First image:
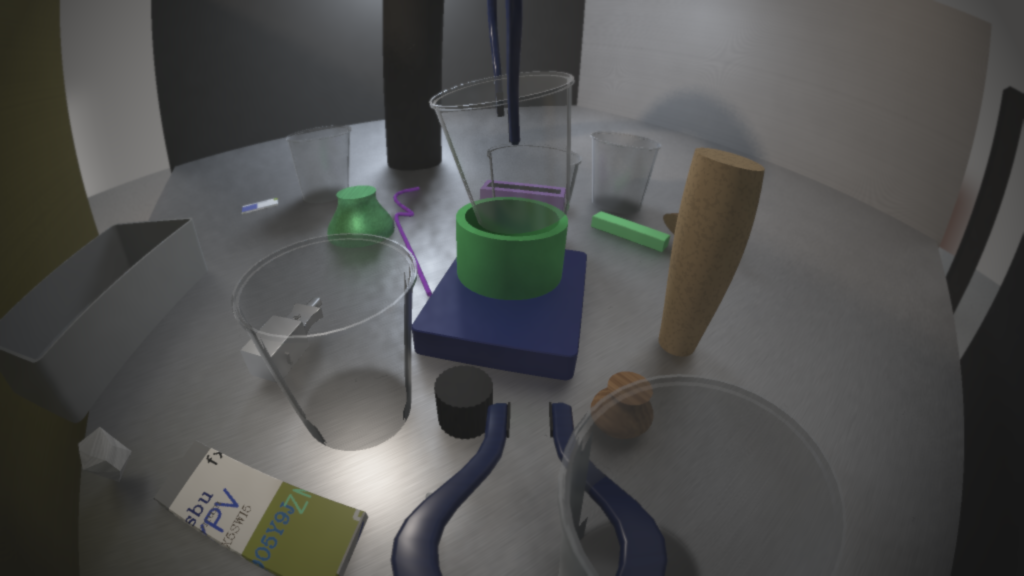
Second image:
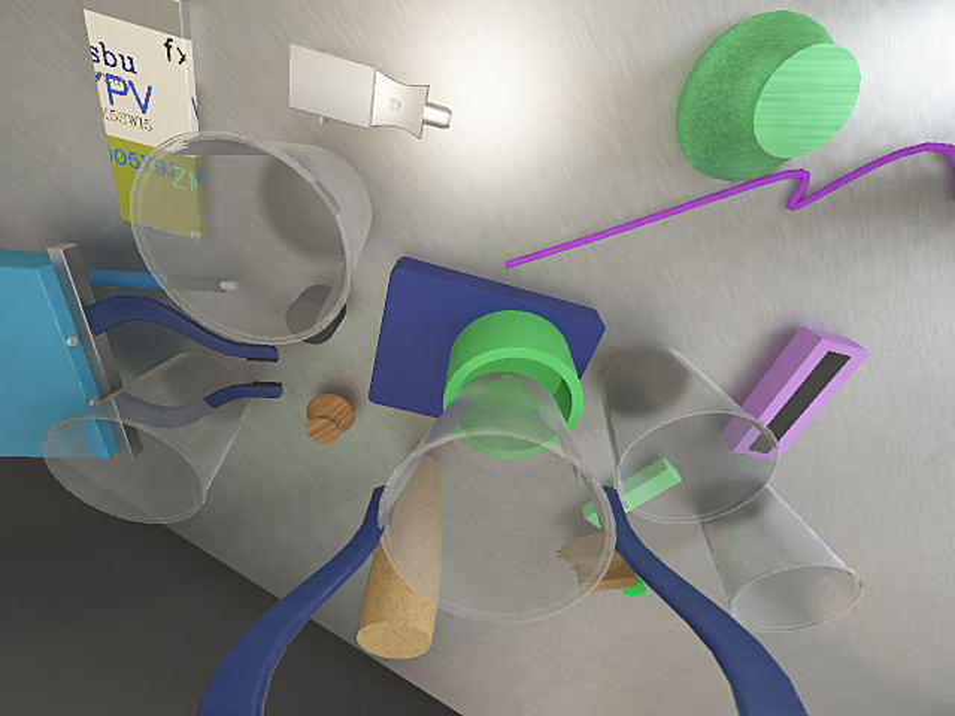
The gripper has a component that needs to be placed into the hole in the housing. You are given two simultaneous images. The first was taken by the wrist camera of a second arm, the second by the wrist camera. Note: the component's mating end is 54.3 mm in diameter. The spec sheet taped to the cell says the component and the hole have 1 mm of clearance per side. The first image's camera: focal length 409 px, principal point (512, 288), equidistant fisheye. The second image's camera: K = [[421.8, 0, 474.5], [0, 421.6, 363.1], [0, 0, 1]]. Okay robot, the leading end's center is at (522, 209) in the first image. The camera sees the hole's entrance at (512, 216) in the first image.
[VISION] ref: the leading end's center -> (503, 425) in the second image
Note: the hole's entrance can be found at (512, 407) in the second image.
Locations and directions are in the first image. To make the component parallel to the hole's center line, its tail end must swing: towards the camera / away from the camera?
Away

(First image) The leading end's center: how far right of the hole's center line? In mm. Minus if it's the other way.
+6.0

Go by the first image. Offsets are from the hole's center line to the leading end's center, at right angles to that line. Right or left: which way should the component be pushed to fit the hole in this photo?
It should be pushed to the left.

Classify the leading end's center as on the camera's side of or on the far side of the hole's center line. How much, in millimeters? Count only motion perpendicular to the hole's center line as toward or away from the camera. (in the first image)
Camera's side, 3.8 mm

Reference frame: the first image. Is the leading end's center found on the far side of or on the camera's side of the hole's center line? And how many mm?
Camera's side, 3.8 mm

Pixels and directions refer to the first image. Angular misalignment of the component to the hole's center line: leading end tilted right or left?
Right

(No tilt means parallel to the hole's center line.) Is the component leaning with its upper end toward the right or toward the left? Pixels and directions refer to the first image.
Its upper end is leaning toward the left.
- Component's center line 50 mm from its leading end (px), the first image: (508, 127)
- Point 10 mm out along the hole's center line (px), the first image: (513, 200)
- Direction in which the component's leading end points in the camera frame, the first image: [0.16, 0.77, 0.62]
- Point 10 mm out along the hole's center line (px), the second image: (514, 421)
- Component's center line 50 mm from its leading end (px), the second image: (497, 490)
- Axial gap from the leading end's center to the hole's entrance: 6.4 mm
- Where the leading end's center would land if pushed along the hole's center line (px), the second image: (503, 416)
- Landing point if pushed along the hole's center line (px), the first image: (522, 219)

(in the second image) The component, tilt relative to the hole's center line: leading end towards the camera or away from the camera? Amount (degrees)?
Away, 13°
